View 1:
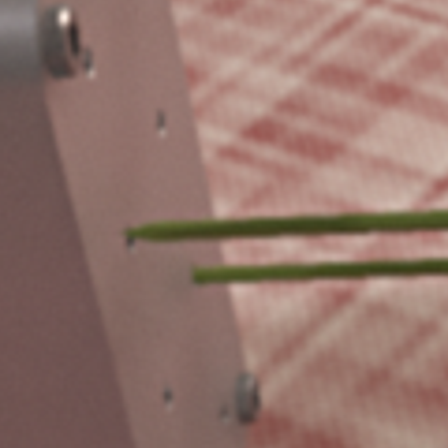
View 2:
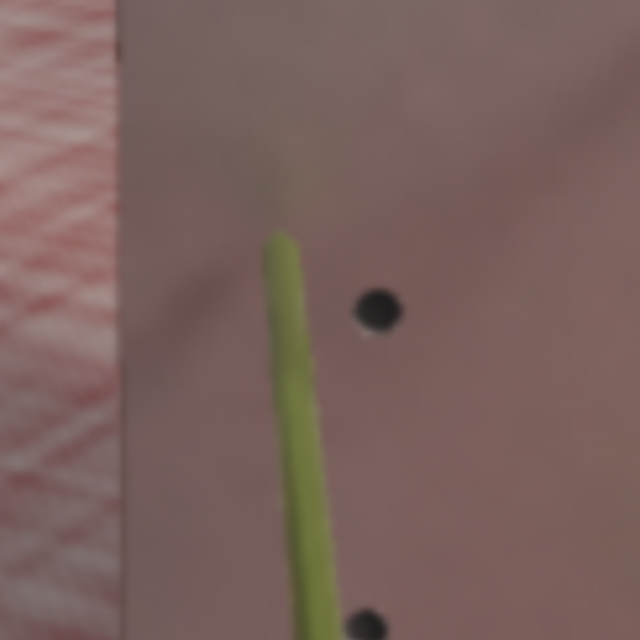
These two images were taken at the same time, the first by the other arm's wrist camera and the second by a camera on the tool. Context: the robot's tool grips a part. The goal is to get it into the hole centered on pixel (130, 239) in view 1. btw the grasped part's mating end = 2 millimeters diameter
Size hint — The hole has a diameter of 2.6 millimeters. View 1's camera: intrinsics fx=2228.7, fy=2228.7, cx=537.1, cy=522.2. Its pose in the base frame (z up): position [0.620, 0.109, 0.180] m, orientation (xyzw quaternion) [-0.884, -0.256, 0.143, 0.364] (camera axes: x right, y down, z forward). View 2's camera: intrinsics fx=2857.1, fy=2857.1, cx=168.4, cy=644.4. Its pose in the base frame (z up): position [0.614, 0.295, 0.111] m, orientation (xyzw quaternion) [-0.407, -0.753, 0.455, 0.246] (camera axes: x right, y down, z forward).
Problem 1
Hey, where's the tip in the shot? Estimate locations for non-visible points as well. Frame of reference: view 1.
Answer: [122, 233]
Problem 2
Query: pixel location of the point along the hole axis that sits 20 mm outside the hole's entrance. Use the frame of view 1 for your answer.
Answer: [338, 232]
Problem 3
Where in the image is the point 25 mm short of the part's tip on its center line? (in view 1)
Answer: [392, 222]
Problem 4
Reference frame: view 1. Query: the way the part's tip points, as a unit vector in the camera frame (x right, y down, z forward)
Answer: [-1.00, 0.03, 0.05]
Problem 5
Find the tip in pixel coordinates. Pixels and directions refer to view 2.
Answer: [278, 233]
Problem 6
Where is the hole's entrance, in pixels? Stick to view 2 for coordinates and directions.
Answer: [378, 312]
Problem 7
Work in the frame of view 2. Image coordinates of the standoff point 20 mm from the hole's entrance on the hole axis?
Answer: [398, 461]
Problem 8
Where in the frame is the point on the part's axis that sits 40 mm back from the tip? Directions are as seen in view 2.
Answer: [310, 566]
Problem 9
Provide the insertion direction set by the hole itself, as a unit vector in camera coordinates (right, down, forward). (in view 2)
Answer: [0.01, -0.47, 0.89]
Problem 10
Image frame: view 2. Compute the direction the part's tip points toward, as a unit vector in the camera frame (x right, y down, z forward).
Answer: [0.00, -0.47, 0.88]
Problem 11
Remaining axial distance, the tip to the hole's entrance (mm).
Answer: 1.0 mm
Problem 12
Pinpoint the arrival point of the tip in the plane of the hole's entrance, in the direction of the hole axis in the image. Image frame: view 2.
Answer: [277, 227]
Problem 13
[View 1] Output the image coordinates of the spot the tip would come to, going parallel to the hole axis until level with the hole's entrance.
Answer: [111, 233]
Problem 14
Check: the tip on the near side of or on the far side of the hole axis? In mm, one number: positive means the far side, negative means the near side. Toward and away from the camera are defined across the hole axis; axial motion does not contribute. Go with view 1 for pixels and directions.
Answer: -7.4
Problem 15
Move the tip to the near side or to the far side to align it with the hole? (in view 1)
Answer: far side
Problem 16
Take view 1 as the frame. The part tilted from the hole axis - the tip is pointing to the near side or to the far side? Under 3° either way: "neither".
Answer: neither
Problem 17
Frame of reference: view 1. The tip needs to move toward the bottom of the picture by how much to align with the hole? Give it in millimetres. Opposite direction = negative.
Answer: 0.6
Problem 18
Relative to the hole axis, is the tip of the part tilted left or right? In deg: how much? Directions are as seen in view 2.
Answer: left, 0.8°
